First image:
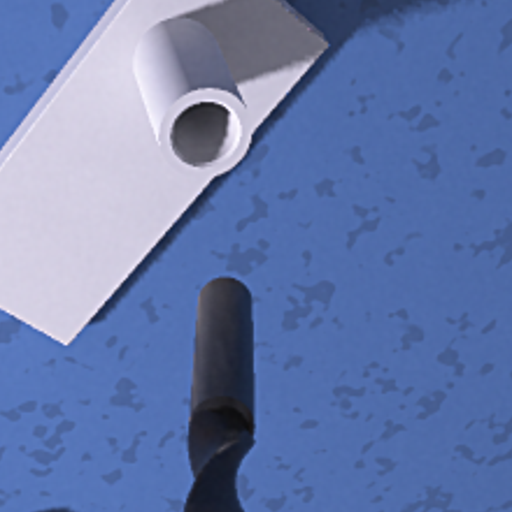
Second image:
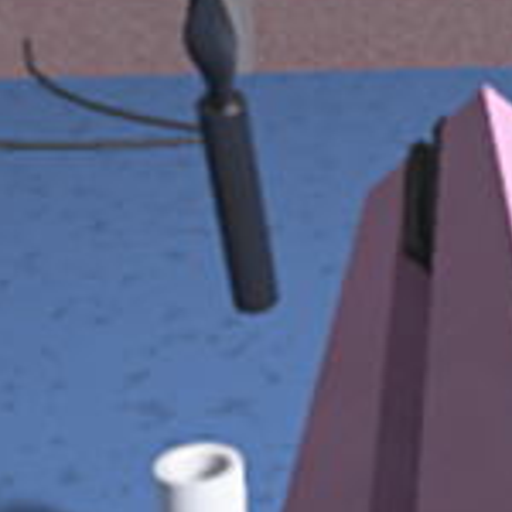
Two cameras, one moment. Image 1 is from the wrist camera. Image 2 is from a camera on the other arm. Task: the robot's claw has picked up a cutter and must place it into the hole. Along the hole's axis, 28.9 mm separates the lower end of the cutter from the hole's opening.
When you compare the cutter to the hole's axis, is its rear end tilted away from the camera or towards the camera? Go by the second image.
towards
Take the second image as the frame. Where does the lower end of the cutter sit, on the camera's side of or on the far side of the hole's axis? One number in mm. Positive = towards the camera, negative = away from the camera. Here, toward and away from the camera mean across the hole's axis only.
-3
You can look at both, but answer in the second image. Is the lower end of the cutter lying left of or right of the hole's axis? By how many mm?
right, 12 mm
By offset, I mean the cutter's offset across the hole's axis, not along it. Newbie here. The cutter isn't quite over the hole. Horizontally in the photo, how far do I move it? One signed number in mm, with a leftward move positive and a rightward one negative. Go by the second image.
+12 mm
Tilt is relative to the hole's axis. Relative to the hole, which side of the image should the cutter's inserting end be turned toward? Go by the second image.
Left
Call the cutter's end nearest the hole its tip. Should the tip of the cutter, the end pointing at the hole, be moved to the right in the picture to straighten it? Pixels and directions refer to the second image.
No
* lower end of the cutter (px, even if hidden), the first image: (225, 301)
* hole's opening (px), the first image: (205, 134)
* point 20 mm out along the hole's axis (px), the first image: (231, 198)
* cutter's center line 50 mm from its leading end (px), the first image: (221, 454)
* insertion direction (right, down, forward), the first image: [-0.21, -0.72, 0.66]
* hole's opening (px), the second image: (198, 464)
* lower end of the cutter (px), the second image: (256, 302)
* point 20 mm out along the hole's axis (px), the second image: (192, 362)
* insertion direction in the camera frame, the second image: [0.01, 0.95, 0.30]
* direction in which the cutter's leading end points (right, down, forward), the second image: [0.06, 0.81, 0.58]
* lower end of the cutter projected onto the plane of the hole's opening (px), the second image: (263, 449)
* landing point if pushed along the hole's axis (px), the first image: (190, 202)
